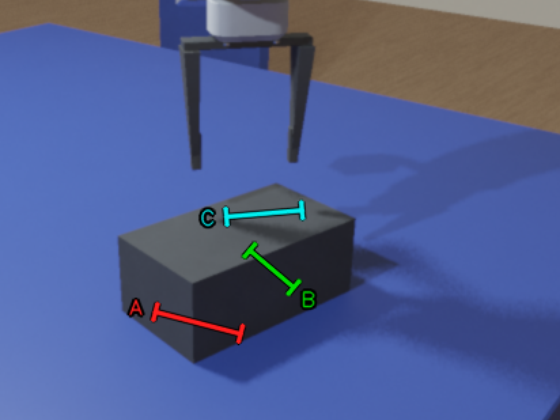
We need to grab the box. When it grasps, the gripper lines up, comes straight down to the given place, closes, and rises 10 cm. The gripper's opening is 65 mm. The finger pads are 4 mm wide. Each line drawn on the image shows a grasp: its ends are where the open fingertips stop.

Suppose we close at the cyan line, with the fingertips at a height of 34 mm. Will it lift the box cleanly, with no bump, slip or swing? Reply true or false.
false
